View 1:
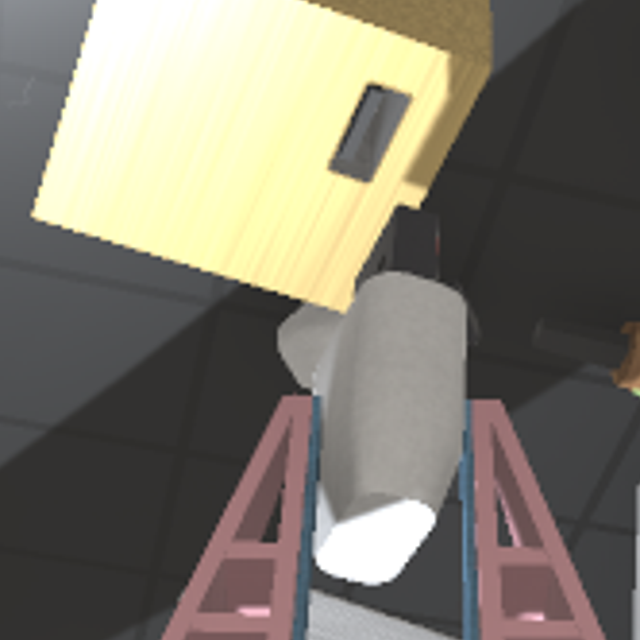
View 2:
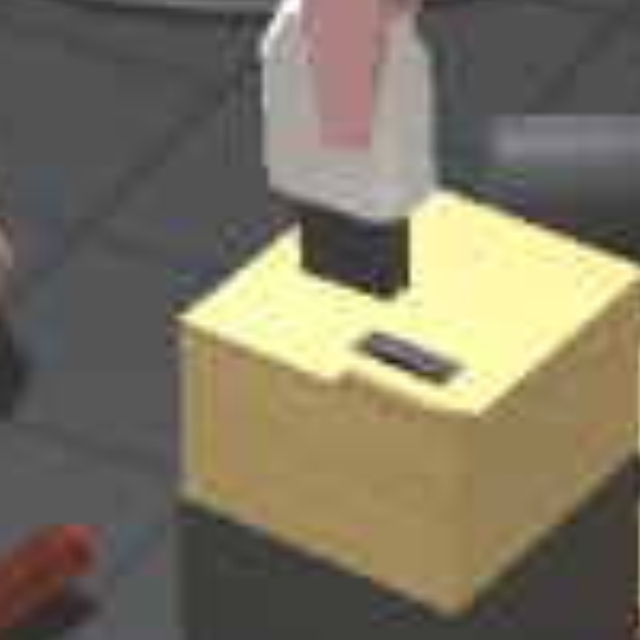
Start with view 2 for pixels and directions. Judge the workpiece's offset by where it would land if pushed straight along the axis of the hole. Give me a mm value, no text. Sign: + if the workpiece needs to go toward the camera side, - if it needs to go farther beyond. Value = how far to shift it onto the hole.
-2.0

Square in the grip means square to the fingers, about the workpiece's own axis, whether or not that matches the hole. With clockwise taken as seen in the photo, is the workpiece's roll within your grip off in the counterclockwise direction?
No

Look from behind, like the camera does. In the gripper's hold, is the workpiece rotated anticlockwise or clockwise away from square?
It's rotated clockwise by 21 degrees.

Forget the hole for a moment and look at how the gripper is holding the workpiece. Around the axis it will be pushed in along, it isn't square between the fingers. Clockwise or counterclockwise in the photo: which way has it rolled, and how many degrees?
clockwise, 21 degrees

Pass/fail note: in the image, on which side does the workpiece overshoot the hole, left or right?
Left

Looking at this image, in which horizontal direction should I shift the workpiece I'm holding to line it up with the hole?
To the right.

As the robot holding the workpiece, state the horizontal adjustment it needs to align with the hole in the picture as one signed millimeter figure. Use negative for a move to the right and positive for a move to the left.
-5.7 mm
